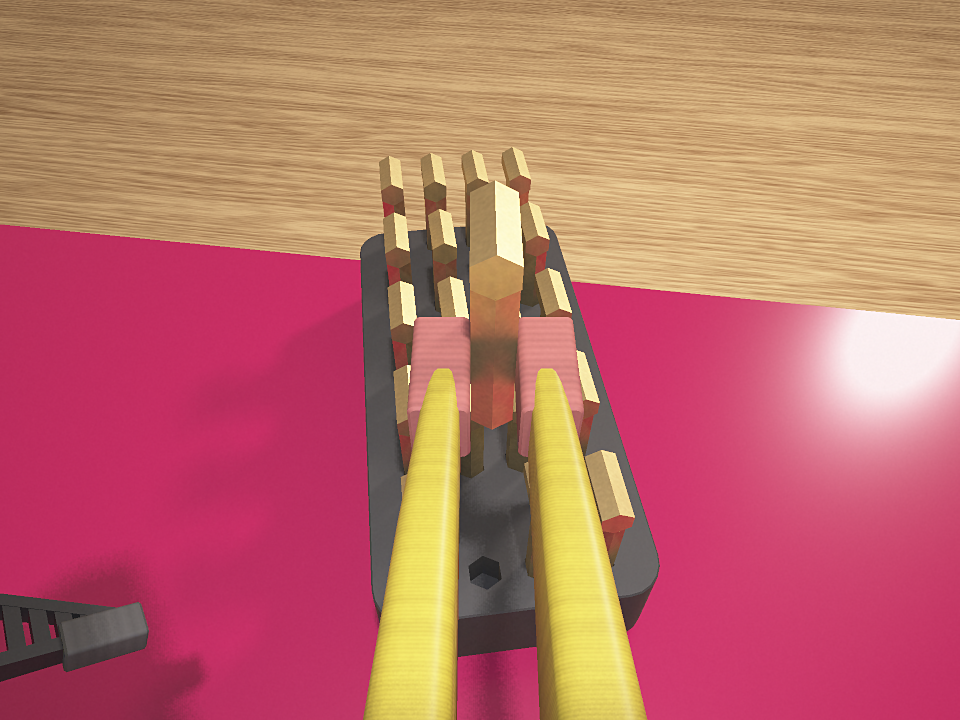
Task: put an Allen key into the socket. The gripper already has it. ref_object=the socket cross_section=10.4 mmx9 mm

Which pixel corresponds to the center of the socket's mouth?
(484, 572)
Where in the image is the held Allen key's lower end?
(491, 412)
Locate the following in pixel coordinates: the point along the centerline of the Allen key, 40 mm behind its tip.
(495, 266)
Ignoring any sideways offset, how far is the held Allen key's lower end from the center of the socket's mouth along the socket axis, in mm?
75.3 mm
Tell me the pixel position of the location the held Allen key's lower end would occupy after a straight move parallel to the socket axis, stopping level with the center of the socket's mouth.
(487, 568)
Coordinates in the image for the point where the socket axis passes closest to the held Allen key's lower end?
(488, 416)
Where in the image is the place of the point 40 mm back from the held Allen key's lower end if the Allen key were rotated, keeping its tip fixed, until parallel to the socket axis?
(495, 266)
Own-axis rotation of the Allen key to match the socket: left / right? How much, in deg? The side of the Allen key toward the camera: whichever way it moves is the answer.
Right, 7.4°
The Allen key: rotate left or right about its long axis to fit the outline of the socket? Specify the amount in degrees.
Right, 7.4°
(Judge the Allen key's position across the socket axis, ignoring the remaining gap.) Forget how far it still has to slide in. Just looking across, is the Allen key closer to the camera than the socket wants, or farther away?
farther away
